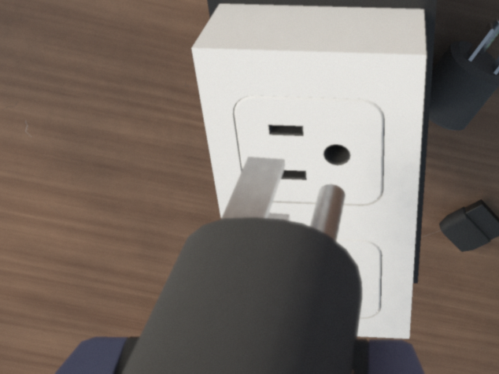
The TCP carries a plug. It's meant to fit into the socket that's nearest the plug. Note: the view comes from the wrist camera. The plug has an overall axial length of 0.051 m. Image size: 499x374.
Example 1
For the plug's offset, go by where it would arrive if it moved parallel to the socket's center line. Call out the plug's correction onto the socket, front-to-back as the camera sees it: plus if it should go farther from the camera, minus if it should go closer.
+13.6 mm
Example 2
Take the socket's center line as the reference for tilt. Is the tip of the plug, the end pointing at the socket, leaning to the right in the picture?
Yes
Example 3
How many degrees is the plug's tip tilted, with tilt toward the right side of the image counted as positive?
3°
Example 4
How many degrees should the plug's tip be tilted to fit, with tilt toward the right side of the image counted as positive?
-3°
